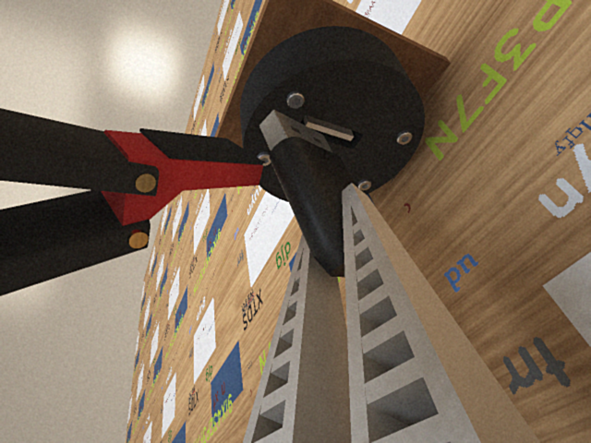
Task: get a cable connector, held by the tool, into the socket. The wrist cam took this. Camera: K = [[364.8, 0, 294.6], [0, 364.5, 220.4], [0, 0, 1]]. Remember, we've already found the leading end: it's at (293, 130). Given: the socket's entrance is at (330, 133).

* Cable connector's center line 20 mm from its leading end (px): (316, 177)
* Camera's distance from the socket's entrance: 13.8 cm
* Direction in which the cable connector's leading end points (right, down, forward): [-0.36, -0.82, 0.45]
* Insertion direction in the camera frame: [-0.14, -0.78, 0.61]

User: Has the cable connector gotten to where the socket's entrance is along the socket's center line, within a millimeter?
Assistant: No
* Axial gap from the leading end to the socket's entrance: 10.0 mm
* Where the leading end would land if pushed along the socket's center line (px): (288, 111)
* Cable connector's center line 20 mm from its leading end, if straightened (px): (302, 173)

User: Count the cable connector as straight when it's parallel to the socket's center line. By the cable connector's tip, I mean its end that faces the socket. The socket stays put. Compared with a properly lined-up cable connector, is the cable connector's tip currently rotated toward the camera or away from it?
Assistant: The tip is rotated 12° toward the camera.

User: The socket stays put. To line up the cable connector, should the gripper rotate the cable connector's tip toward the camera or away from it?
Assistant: Rotate the tip 12° away from the camera.

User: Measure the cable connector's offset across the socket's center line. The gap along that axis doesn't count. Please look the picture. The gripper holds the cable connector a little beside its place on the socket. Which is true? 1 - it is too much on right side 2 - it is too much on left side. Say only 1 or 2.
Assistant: 2

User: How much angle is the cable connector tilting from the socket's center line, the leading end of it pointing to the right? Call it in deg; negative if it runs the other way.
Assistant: -10

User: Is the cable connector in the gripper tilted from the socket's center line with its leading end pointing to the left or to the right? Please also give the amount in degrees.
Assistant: 10° left

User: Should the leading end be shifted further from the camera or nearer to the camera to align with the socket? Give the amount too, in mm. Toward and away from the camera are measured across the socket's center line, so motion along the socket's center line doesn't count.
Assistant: 14.2 mm further

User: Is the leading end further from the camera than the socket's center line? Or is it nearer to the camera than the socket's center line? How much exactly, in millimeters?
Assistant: 14.2 mm nearer

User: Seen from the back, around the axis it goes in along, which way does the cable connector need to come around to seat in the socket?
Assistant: Counterclockwise

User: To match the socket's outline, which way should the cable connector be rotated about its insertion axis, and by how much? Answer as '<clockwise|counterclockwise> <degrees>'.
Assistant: counterclockwise 18
